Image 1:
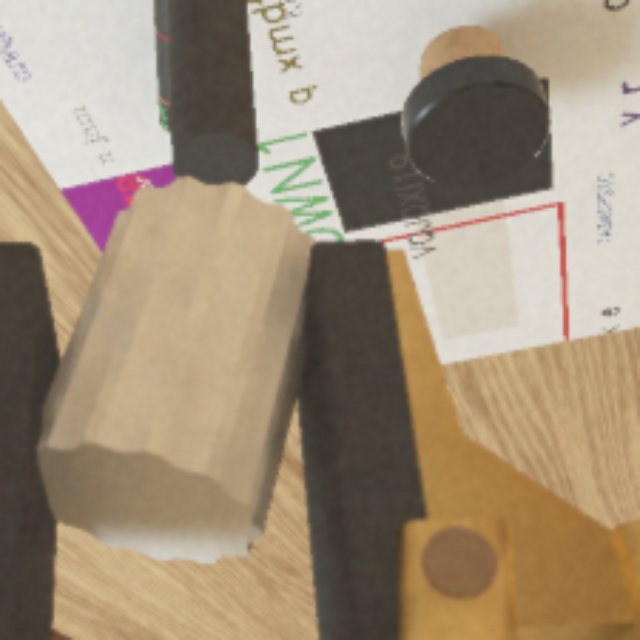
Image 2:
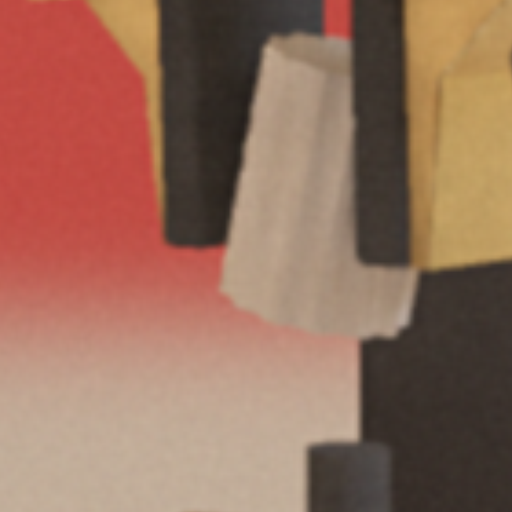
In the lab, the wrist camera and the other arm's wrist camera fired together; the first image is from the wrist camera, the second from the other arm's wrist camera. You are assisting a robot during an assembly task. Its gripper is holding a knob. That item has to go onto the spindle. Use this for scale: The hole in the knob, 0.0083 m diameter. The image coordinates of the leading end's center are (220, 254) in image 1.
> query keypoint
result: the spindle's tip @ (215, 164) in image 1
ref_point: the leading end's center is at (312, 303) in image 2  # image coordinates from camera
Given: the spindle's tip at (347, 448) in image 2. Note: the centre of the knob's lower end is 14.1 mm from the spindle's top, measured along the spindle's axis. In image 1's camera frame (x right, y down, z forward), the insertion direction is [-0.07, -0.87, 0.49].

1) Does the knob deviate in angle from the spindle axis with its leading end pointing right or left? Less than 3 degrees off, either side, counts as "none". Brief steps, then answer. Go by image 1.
Leading end at (220, 254)
20 mm back along its center line: (154, 465)
If it were straight, that would be at (231, 473)
The difference has a component of 76.3 px left
At about 13.87 px/mm, that's 76.3 / 13.87 = 5.5 mm
Its tail end leans asin(5.5 / 20) = 16° that way, so its leading end points right
Answer: right

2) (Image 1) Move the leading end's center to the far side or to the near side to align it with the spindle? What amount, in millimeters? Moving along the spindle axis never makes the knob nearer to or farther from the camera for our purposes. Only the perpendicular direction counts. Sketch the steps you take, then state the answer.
Image 1: leading end at (220, 254), spindle at (215, 164)
Image 2: leading end at (312, 303), spindle at (347, 448)
Let g be the gap along the axis, d the offset away from image 1's camera, and s the offset to the right in image 1
s ≈ 0.1 mm
In image 1 it looks 7.2 mm out along the axis: 0.73 g + 0.68 d = 7.2
In image 2 it looks 13.3 mm out along the axis: 0.98 g + 0.13 d + 0.12 s = 13.3
Solving: g = 14.2 mm, d = -4.6 mm
Answer: far side, 4.6 mm
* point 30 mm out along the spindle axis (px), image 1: (229, 453)
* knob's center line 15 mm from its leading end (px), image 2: (344, 150)
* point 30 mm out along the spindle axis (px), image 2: (346, 131)
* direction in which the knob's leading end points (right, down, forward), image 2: [-0.16, 0.95, 0.26]
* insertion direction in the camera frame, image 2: [0.01, 1.00, 0.04]
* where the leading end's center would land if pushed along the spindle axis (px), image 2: (313, 453)
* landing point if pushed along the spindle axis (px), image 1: (214, 127)
